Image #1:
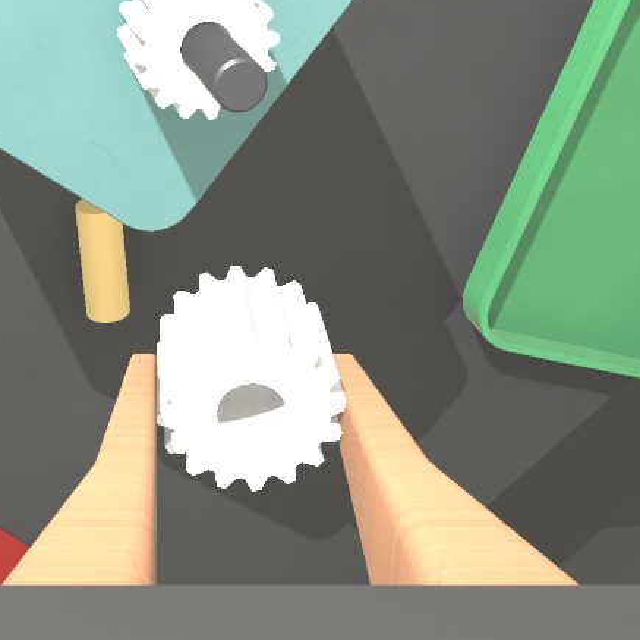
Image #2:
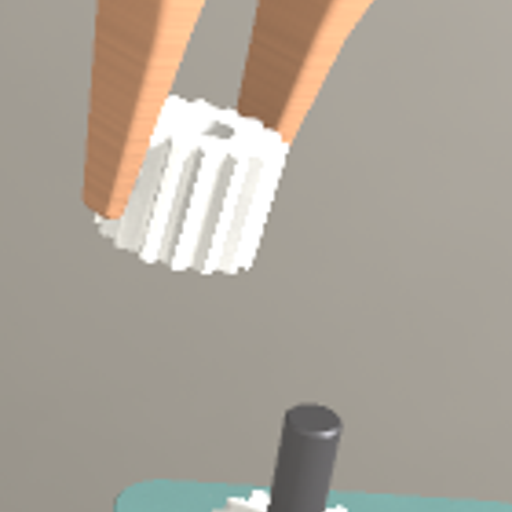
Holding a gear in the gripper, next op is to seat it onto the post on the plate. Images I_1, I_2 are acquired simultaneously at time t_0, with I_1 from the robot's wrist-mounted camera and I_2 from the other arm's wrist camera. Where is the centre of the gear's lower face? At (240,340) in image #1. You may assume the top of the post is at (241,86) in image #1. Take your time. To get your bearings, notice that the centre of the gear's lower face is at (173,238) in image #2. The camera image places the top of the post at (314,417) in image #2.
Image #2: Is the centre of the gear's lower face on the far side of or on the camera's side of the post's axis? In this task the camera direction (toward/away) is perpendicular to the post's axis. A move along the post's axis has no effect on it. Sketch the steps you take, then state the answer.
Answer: Image #2: leading end at (173,238), post at (314,417)
Image #1: leading end at (240,340), post at (241,86)
Let g be the gap along the axis, d the offset away from image #2's camera, and s the offset to the right in image #2
s ≈ -24.3 mm
In image #2 it looks 22.8 mm out along the axis: 0.84 g + 0.54 d + 0.03 s = 22.8
In image #1 it looks -25.0 mm across the axis (right is positive): -1.0 d - 0.04 s = -25.0
Solving: g = 11.3 mm, d = 26.0 mm
Final answer: Far side
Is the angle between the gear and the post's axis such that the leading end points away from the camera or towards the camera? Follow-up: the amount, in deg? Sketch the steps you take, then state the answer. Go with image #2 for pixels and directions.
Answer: Leading end at (173,238)
10 mm back along its center line: (191,177)
If it were straight, that would be at (181,178)
The difference has a component of 3.7 px away from the camera
At about 2.97 px/mm, that's 3.7 / 2.97 = 1.2 mm
Its rear end leans asin(1.2 / 10) = 7° that way, so its leading end points towards the camera
Final answer: 7° towards
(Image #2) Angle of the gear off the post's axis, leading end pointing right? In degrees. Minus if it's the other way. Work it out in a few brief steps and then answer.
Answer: Leading end at (173,238)
10 mm back along its center line: (191,177)
If it were straight, that would be at (181,178)
The difference has a component of 9.1 px right
At about 6.76 px/mm, that's 9.1 / 6.76 = 1.3 mm
Its rear end leans asin(1.3 / 10) = 7° that way, so its leading end points left
Final answer: -7
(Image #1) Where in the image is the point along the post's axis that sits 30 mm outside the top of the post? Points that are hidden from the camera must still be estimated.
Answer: (307,160)
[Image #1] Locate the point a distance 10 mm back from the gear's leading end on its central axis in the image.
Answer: (246,378)
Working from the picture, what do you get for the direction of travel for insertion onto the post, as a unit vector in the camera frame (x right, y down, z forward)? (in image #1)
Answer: [-0.18, -0.36, 0.91]
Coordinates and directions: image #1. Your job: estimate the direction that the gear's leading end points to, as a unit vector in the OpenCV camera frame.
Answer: [0.00, -0.36, 0.93]
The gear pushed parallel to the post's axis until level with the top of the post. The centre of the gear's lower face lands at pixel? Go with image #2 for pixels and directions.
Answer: (165,303)
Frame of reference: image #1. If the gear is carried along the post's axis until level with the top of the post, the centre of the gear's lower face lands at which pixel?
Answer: (222,303)
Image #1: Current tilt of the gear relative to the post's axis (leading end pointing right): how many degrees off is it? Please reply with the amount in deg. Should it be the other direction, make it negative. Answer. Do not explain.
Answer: +11
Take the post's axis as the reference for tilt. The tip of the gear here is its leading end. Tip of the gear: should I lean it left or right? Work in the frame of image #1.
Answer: Left.
